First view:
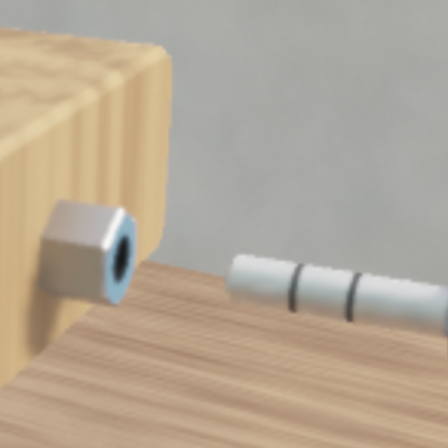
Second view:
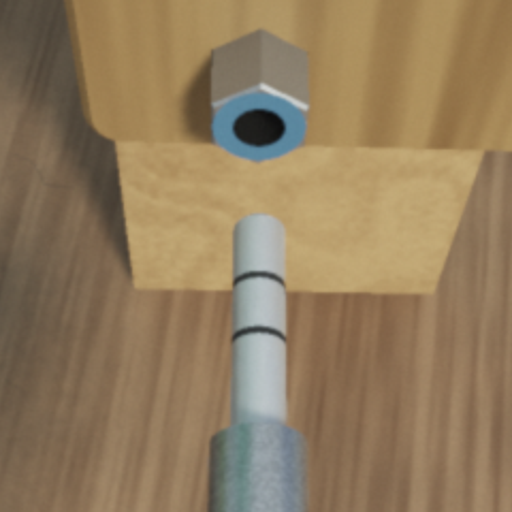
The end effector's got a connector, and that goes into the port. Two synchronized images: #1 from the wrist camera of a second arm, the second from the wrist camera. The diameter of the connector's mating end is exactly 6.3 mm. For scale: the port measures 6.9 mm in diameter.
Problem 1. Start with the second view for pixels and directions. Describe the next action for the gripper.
It's lined up and straight, so push it straight in.
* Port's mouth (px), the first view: (121, 259)
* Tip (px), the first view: (228, 277)
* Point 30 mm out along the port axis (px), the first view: (339, 294)
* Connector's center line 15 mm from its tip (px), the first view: (340, 295)
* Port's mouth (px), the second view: (259, 128)
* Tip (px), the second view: (258, 224)
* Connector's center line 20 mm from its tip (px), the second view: (258, 366)
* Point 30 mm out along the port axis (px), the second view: (260, 327)
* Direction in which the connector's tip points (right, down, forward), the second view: [0.00, -0.92, 0.39]
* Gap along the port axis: 15.2 mm
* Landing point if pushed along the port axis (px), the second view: (258, 128)
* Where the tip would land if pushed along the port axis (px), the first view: (120, 259)
